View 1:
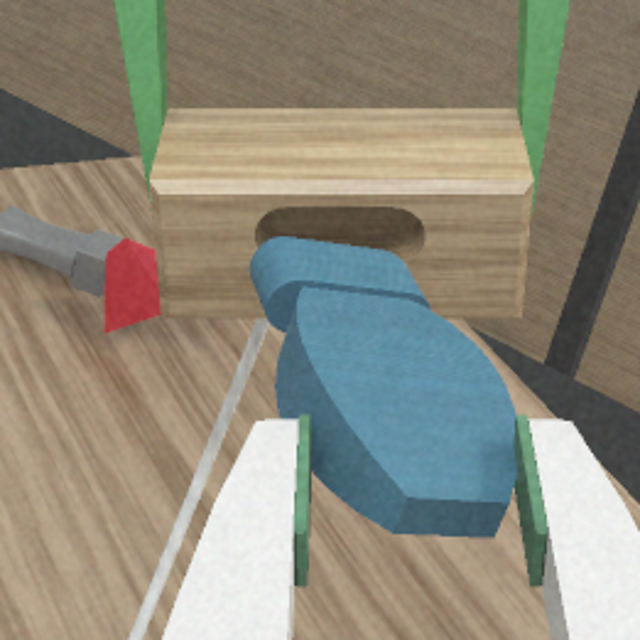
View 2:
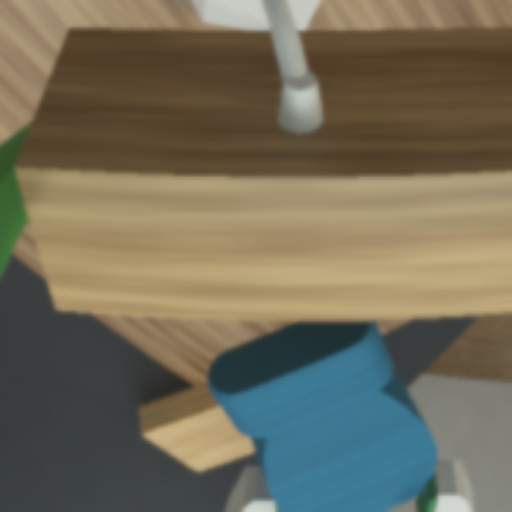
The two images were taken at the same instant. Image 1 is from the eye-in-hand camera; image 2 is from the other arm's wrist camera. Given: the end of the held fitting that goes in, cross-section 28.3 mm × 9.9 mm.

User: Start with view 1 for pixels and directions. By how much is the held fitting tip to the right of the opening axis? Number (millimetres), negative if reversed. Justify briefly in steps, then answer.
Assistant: Tip at (327, 267), opening at (340, 236)
Gap along the axis ≈ 15.3 mm
Pushed straight in, it lands at (329, 219)
Its miss has a component of 11.2 px left
Scale that way ≈ 5.59 px/mm
Offset = 11.2 / 5.59 = 2.0 mm
Answer: -2.0

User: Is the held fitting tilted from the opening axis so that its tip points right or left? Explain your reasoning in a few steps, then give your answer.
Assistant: Tip at (327, 267)
50 mm back along its center line: (423, 460)
If it were straight, that would be at (322, 474)
The difference has a component of 101.5 px right
At about 7.39 px/mm, that's 101.5 / 7.39 = 13.7 mm
Its tail end leans asin(13.7 / 50) = 16° that way, so its tip points left
Answer: Left

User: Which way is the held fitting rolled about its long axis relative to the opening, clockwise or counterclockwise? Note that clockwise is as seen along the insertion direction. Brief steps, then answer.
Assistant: Across its tip, its midline runs from (253, 257) to (398, 276)
Matched to the opening, that would run from (250, 279) to (403, 255)
So it's rolled about 18° clockwise
Answer: Clockwise

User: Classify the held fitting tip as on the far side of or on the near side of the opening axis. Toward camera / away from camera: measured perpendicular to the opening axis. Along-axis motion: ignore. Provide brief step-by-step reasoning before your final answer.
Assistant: View 1: tip at (327, 267), opening at (340, 236)
View 2: tip at (288, 348), opening at (301, 271)
Let g be the gap along the axis, d the offset away from view 1's camera, and s the offset to the right in view 1
s ≈ -2.0 mm
In view 1 it looks 5.2 mm out along the axis: 0.54 g + 0.84 d + 0.01 s = 5.2
In view 2 it looks 12.5 mm out along the axis: 0.64 g - 0.77 d - 0.02 s = 12.5
Solving: g = 15.2 mm, d = -3.6 mm
Answer: Near side

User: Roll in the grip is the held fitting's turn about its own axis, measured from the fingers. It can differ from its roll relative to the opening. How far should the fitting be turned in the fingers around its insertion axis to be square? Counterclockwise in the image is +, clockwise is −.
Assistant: 18°

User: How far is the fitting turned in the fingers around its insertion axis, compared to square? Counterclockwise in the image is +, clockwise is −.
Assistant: -18°
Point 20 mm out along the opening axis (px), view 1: (339, 301)
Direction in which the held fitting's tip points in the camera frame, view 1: [-0.27, -0.48, 0.83]
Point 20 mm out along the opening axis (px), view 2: (301, 347)
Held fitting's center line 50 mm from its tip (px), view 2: (362, 480)
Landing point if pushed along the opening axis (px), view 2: (287, 290)

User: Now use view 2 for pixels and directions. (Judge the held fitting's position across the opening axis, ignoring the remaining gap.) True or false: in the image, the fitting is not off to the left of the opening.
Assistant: False

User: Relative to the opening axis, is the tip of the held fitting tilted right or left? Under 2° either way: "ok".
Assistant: Left

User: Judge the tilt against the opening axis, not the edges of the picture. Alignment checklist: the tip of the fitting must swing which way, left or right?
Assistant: right
